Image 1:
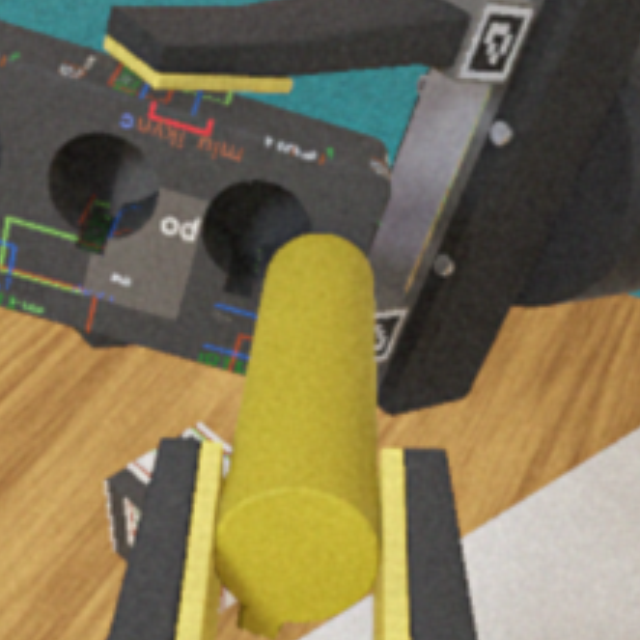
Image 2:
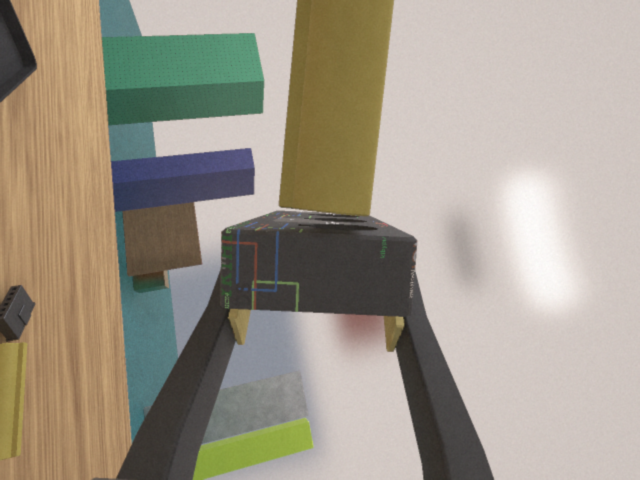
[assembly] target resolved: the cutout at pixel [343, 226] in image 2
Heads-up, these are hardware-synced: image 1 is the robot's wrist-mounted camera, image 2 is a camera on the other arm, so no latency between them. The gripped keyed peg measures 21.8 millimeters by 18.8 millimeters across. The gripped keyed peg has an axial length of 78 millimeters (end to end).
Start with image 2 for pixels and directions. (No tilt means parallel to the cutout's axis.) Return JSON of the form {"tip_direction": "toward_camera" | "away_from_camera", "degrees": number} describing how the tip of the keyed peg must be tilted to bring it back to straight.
{"tip_direction": "away_from_camera", "degrees": 2.2}
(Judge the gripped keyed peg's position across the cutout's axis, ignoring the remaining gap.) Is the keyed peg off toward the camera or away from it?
toward
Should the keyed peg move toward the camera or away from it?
away
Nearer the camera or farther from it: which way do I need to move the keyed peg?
Farther from it.
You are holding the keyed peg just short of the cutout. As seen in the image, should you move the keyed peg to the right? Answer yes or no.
Yes
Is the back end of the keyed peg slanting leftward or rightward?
It slants rightward.
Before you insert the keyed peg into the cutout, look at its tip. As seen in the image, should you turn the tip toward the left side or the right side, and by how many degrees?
The right side, 3.2 degrees
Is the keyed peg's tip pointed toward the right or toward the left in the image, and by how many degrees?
Toward the left, 3.2°
